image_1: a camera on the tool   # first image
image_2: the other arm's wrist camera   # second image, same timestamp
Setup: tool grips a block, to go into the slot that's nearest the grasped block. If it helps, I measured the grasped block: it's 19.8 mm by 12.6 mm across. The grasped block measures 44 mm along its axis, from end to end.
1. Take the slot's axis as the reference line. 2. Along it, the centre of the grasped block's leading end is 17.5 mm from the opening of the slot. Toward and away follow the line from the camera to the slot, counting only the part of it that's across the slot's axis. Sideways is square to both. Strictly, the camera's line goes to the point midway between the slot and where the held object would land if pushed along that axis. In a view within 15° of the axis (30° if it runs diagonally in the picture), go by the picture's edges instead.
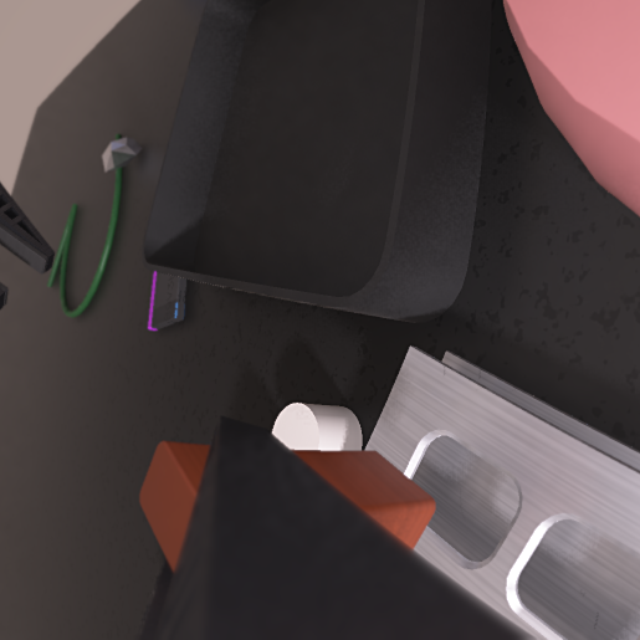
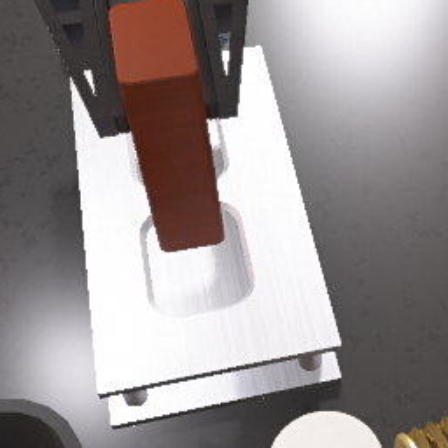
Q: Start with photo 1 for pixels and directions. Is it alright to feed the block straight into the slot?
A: Yes. It's lined up and straight, so slide it straight in.
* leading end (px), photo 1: (390, 501)
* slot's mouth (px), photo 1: (454, 498)
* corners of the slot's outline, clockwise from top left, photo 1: (432, 426), (526, 490), (477, 574), (394, 502)
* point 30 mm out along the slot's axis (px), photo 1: (344, 511)
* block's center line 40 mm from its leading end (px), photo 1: (191, 509)
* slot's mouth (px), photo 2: (196, 256)
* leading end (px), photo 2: (187, 210)
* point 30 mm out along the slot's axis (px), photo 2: (177, 160)
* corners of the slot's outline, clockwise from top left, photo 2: (142, 216), (232, 200), (253, 299), (156, 317)
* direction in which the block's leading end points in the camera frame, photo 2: [-0.03, 0.61, 0.79]
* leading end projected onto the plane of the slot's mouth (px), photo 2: (197, 263)
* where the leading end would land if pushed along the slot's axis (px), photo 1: (448, 494)
